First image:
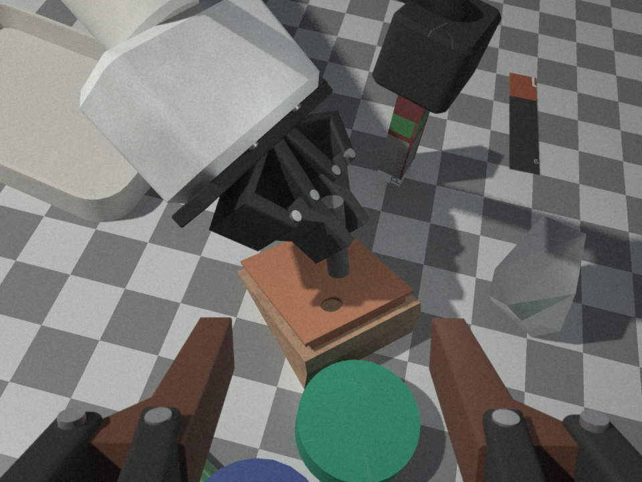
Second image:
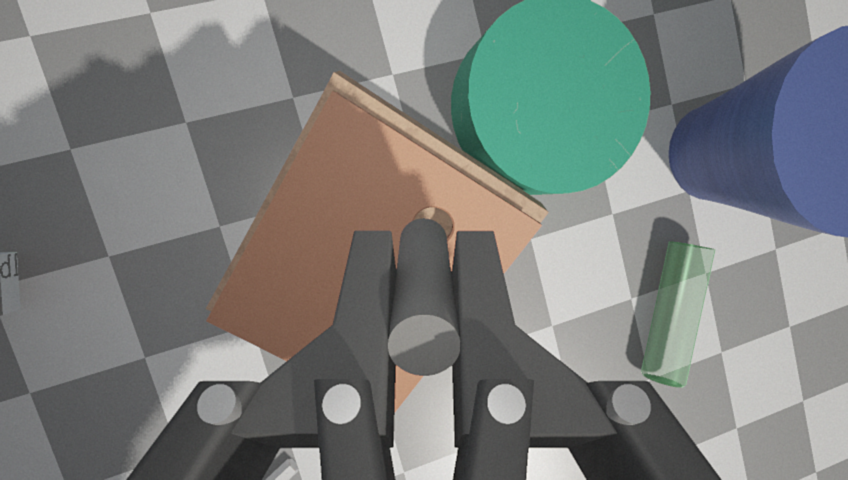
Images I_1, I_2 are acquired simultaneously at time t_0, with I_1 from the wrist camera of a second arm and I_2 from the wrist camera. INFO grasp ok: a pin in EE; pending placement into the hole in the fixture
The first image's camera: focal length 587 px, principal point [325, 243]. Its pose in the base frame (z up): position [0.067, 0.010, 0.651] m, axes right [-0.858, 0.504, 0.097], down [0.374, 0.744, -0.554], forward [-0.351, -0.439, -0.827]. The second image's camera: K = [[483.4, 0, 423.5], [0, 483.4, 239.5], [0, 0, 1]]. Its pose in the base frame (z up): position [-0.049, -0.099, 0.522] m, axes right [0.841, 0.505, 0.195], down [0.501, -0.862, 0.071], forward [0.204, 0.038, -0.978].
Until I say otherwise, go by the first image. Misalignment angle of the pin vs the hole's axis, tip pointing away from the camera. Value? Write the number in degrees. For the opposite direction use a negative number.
0.2
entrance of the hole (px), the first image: [331, 303]
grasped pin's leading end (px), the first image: [338, 271]
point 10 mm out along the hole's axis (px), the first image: [329, 288]
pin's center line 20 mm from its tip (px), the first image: [335, 236]
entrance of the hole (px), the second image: [432, 227]
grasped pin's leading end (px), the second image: [423, 240]
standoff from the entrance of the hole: 20 mm
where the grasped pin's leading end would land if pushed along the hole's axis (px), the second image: [423, 209]
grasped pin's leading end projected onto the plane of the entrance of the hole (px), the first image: [342, 302]
